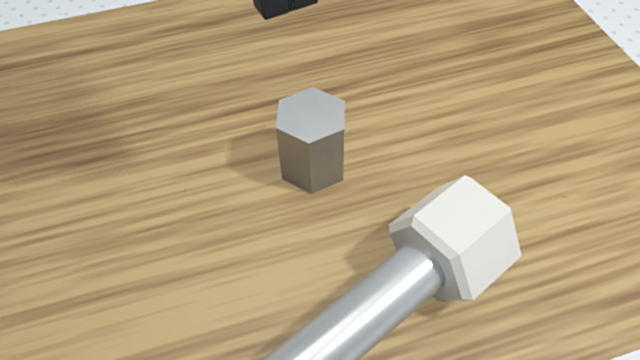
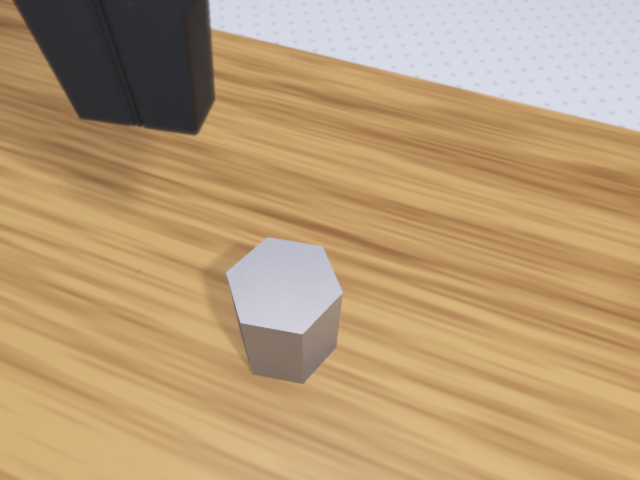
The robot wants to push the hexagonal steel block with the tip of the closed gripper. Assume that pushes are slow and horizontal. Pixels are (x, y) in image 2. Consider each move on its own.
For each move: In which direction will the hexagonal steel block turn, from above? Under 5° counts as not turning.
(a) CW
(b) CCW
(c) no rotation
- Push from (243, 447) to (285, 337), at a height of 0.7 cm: c
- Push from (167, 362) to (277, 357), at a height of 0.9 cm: b
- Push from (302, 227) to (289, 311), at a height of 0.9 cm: c
